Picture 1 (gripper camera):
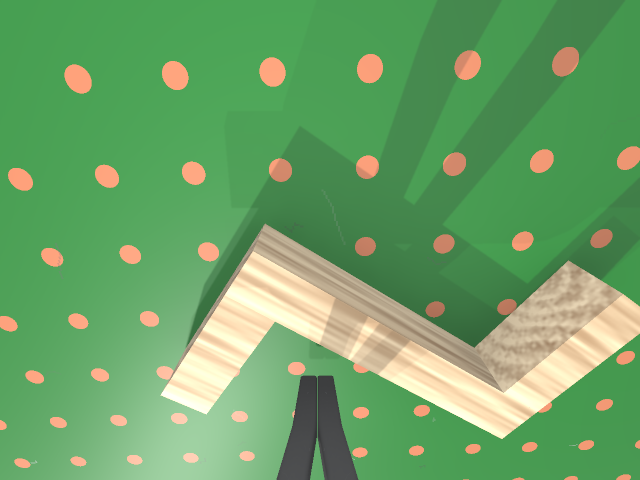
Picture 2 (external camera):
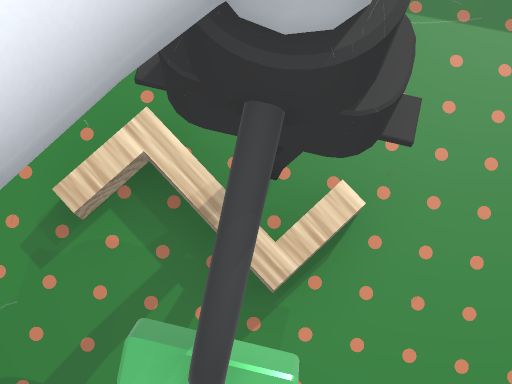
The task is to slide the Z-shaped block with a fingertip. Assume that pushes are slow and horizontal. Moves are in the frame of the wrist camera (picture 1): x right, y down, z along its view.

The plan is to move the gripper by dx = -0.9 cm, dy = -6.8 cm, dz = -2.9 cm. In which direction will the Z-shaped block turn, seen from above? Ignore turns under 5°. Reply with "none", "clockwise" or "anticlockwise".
clockwise
